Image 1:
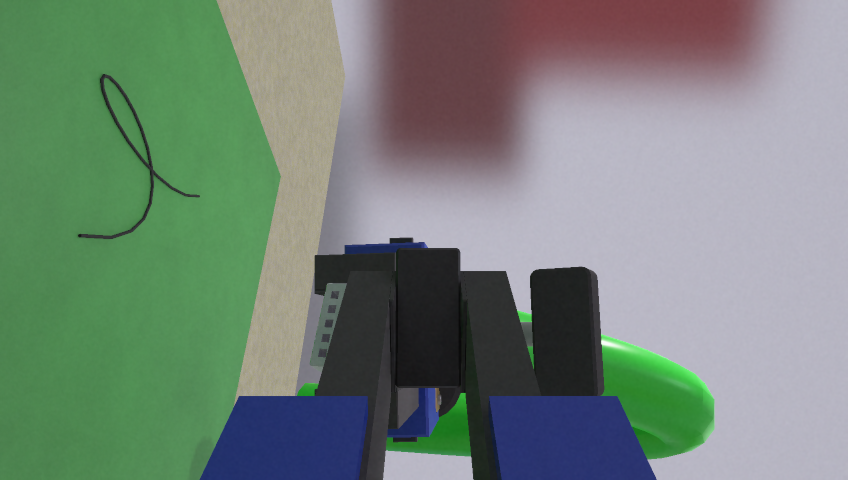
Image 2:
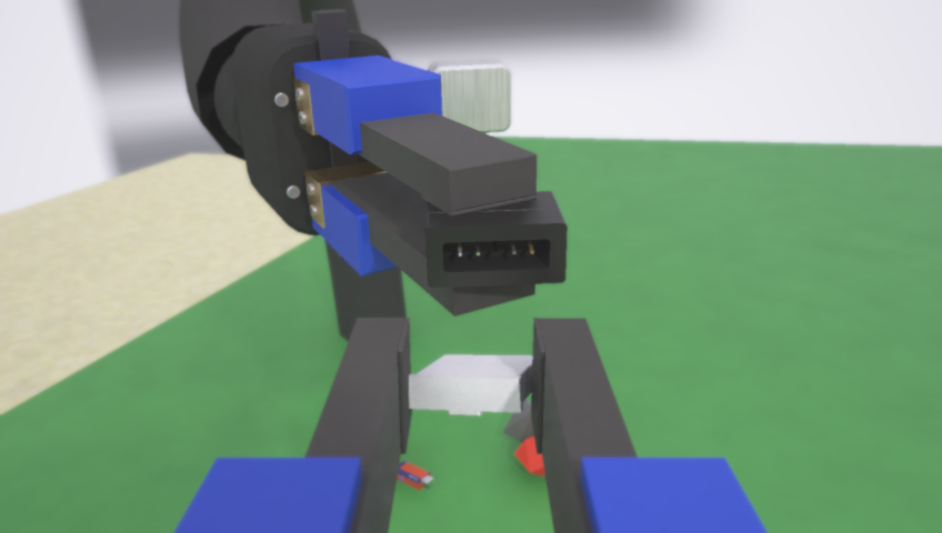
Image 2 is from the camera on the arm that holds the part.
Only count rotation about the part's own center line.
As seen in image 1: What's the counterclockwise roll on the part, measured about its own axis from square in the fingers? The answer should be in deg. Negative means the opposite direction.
-4
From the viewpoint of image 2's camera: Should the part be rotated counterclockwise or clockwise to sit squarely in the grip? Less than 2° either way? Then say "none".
Clockwise
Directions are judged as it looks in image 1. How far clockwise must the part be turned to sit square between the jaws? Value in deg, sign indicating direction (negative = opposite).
-4
